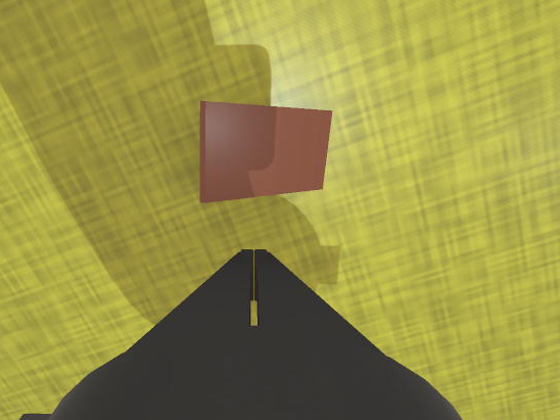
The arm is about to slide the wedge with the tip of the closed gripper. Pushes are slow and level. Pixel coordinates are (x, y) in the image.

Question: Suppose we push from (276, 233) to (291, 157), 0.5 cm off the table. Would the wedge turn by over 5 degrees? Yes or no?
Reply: Yes
